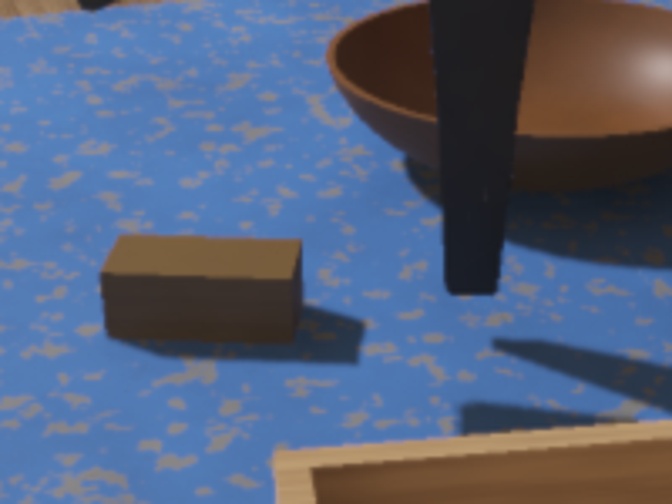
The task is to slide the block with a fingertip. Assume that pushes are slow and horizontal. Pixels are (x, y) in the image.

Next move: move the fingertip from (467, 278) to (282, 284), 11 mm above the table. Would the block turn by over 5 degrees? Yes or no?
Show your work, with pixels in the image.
In the image, it goes mostly left.
The center of mass is at (205, 288).
The push's line passes through the center of mass.
Pushing left, through the center of mass, slides it with almost no turn.
Answer: No
